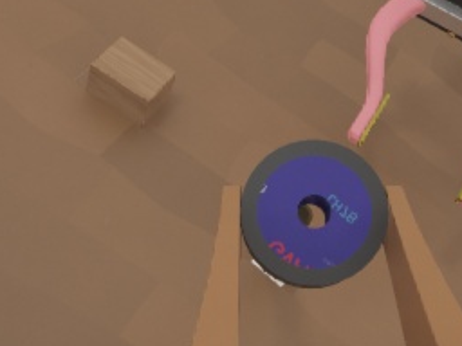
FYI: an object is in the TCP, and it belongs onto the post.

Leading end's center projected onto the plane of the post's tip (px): (309, 220)

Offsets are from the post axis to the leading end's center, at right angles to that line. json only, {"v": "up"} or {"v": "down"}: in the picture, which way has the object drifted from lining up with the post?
{"v": "down"}

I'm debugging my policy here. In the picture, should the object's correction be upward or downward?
Upward
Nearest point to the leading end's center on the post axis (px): (300, 214)
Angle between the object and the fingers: 46.6°
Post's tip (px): (300, 214)

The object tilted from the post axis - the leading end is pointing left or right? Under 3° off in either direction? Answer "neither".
neither
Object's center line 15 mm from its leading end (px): (314, 211)
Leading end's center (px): (309, 219)

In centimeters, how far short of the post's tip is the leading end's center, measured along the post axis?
Can't tell exactly when looking along the axis: about 0.00 to 0.70 cm. A side view would help.
